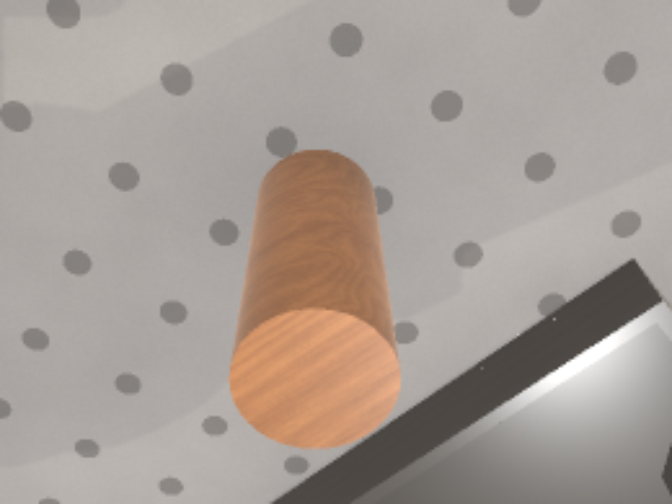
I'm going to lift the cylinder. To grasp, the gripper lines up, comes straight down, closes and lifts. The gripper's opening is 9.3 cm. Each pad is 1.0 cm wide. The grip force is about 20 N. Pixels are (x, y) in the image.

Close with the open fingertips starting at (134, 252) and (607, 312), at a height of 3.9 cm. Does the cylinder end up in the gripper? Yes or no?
Yes
